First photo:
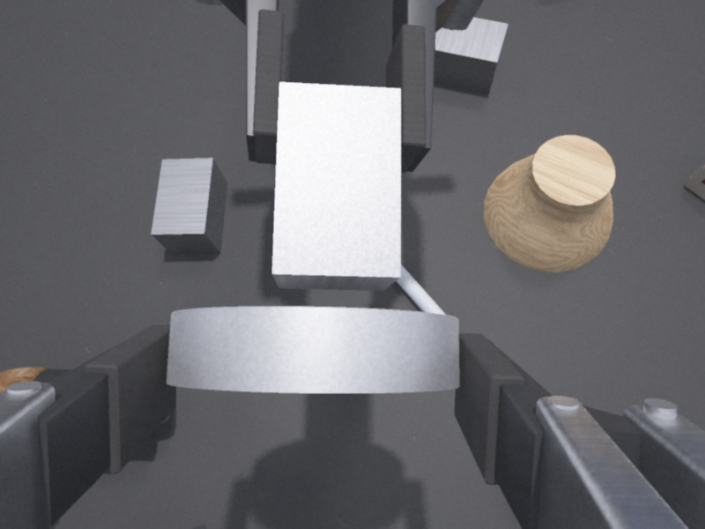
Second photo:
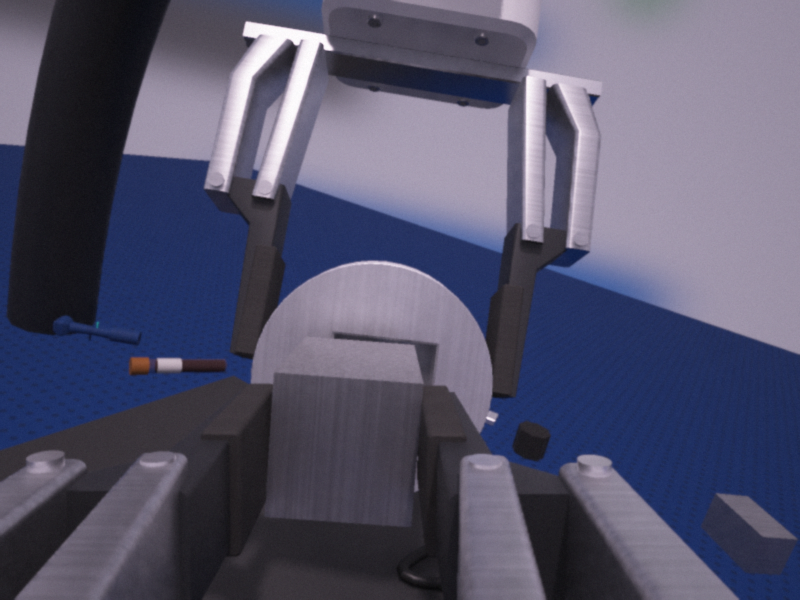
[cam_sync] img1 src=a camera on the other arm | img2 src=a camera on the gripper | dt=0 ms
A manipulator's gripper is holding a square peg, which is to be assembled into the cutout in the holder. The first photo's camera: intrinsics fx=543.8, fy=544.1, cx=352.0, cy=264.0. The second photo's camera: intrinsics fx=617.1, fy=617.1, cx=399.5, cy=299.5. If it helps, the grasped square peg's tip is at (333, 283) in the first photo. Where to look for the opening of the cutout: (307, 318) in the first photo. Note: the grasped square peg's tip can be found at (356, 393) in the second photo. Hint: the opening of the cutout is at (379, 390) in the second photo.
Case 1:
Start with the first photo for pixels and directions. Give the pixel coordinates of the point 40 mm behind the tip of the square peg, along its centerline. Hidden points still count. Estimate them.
(337, 135)

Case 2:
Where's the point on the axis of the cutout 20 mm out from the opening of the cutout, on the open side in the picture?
(310, 241)

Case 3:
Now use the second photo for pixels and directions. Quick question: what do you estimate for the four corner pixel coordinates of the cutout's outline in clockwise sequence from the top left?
(334, 333), (437, 345), (424, 445), (323, 434)

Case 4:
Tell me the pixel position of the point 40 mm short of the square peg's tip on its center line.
(345, 439)

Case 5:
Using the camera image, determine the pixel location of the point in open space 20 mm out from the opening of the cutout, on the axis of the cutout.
(378, 408)

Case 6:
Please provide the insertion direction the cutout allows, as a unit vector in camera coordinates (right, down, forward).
[-0.02, -0.10, 1.00]

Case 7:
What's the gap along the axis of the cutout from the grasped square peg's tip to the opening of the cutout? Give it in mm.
9.1 mm

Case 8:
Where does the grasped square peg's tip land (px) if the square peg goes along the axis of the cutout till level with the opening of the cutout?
(357, 386)

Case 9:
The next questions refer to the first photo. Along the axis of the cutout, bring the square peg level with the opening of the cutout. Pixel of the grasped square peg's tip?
(333, 318)

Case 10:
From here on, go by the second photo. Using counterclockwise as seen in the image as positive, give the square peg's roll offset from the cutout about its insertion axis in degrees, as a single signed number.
2

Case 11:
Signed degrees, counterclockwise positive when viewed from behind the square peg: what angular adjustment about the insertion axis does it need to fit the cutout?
-2

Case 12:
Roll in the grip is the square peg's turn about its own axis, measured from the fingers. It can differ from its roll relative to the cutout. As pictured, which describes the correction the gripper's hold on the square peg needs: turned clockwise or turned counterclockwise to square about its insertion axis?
It needs to be turned counterclockwise.

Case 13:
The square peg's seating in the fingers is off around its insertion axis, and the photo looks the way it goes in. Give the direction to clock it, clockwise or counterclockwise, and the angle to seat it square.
counterclockwise, 4°

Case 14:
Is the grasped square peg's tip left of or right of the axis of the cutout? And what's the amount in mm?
left, 6.3 mm

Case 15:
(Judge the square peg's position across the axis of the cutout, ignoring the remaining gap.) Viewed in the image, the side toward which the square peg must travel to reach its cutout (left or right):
Right

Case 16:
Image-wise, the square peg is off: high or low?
High
